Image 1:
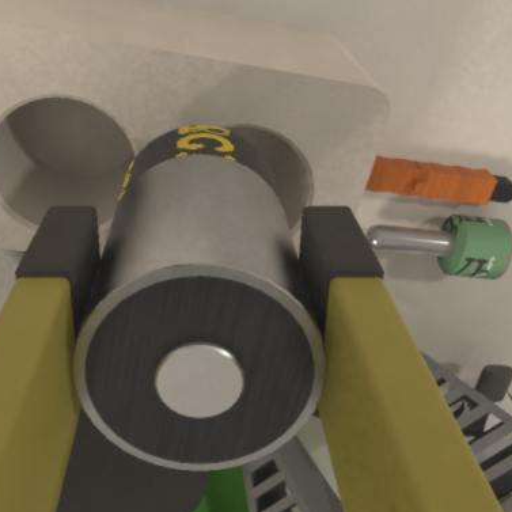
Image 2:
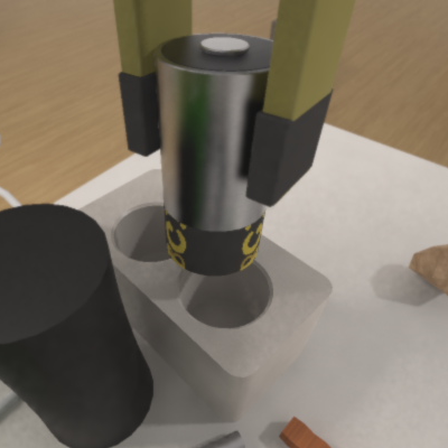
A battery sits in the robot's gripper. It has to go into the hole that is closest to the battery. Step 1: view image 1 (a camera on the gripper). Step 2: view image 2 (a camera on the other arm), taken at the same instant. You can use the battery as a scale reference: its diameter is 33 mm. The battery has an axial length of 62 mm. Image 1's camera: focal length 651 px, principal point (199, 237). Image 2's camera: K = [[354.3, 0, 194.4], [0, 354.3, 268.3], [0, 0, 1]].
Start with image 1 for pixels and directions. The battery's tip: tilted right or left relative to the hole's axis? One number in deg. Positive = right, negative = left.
1
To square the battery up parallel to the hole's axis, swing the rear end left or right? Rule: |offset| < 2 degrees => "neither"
neither
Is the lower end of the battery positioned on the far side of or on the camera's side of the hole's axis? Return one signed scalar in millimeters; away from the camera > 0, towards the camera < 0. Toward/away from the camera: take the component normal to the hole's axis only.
-7
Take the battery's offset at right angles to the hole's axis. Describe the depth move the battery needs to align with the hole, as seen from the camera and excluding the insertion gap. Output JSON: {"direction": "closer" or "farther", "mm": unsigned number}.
{"direction": "farther", "mm": 7}
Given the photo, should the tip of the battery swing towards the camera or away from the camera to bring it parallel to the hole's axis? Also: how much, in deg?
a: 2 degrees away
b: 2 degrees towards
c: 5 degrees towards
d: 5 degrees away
c
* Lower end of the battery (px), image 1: (199, 200)
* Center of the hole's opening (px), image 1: (238, 196)
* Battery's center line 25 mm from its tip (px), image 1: (199, 252)
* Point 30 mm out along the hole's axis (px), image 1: (251, 265)
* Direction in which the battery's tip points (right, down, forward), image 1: [0.00, -0.43, 0.90]
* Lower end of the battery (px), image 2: (212, 243)
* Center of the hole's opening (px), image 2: (224, 286)
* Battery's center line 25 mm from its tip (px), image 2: (215, 182)
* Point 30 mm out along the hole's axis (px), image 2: (229, 228)
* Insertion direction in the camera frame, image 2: [0.01, 0.63, 0.78]
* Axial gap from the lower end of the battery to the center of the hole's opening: 13 mm
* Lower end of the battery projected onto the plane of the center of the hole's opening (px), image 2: (211, 265)
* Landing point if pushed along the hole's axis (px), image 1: (197, 175)
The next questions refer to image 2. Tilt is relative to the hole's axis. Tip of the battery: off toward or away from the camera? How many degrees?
Toward, 5°
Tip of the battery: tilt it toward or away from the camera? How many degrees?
Away, 5°
